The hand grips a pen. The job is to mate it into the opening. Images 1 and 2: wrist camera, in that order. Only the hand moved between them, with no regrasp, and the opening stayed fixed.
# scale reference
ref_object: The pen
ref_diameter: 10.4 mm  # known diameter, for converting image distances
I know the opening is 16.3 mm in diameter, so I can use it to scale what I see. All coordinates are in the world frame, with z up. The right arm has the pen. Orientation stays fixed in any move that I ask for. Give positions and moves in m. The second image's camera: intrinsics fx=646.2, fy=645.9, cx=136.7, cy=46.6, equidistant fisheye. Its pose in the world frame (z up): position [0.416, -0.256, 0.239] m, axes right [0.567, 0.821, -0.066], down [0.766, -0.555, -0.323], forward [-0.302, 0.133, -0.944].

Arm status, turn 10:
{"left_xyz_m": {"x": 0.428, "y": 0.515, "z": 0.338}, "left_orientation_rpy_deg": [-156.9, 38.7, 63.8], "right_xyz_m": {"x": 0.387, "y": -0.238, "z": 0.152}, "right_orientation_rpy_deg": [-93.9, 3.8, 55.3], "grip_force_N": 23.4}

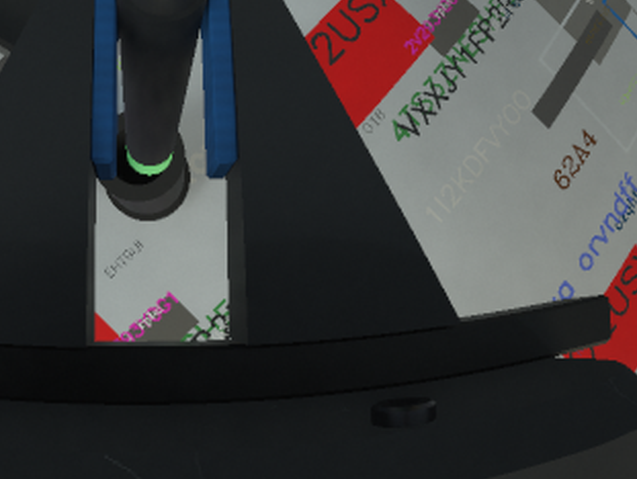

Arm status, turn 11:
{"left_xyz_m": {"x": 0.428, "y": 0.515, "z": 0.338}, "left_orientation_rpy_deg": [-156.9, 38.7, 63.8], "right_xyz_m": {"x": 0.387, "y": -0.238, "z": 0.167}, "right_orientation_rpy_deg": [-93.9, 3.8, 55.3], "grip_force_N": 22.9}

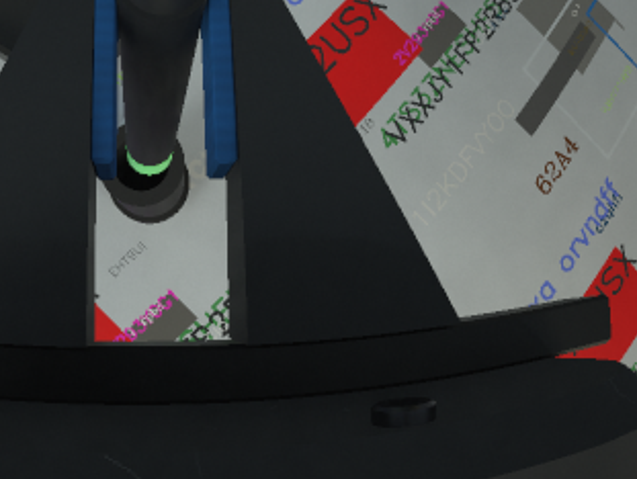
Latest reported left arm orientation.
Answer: [-156.9, 38.7, 63.8]

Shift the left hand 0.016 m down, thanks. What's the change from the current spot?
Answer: {"x": 0.000, "y": 0.000, "z": -0.016}

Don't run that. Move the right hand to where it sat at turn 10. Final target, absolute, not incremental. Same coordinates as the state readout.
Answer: {"x": 0.387, "y": -0.238, "z": 0.152}
